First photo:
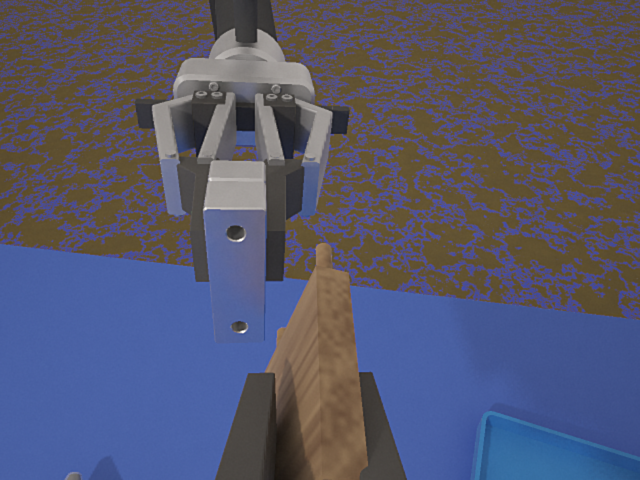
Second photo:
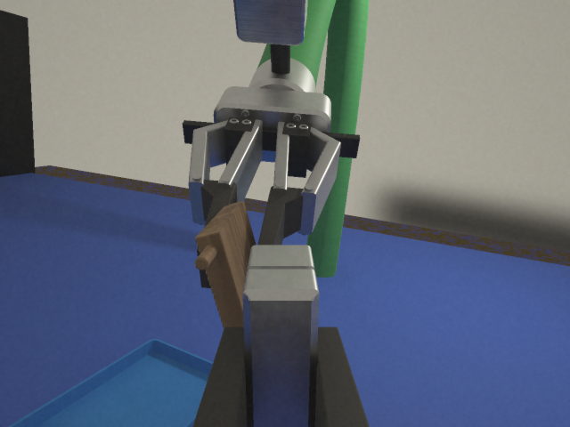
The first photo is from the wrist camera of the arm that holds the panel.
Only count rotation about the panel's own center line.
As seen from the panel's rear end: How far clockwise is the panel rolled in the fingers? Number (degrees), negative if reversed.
19
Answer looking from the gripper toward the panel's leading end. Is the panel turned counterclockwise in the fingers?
no
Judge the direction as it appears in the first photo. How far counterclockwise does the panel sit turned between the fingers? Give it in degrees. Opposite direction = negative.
-19
